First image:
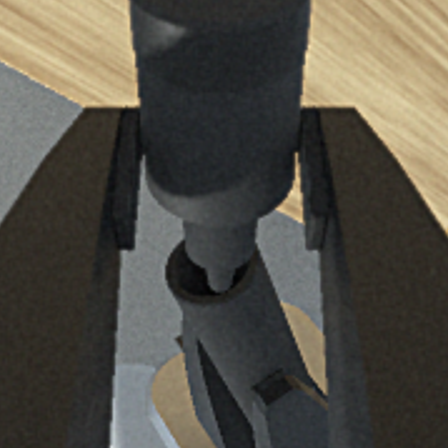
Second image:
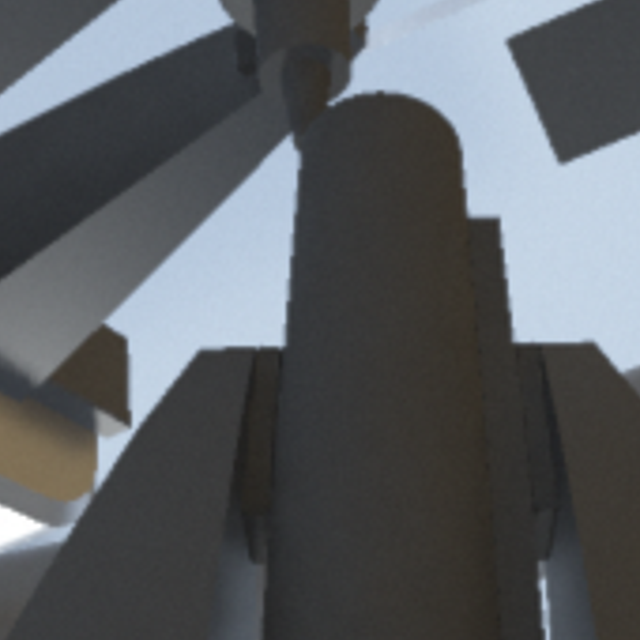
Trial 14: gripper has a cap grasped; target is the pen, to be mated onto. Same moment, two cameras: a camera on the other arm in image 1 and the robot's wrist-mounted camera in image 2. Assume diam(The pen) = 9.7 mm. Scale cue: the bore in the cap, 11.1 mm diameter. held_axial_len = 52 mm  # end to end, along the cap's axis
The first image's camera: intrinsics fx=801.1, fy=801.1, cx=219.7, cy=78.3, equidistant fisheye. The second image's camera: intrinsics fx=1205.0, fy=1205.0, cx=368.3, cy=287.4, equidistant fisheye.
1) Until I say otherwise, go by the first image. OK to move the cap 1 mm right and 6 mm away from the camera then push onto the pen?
Not yet. That move goes the wrong way. Swing the cap's back end 15 deg left and 3 deg toward the camera, pivoting on its leading end. Move the cap 1 mm right and 6 mm toward the camera. Then slide it straight on.
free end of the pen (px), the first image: (220,283)
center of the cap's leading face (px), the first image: (211,263)
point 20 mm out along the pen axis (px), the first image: (220,360)
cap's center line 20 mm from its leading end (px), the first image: (244,331)
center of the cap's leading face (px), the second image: (381,157)
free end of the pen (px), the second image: (309,143)
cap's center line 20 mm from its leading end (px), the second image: (381,318)
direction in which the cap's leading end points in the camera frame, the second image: [0.01, -0.67, 0.74]
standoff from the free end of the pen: 4 mm
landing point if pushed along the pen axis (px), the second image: (377,123)
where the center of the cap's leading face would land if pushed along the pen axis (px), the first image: (211,246)
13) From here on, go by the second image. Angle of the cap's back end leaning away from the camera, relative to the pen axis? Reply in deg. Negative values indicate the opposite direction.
-15
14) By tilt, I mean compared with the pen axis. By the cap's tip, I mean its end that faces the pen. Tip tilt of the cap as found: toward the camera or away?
As found, the tip is tilted 15° away from the camera.
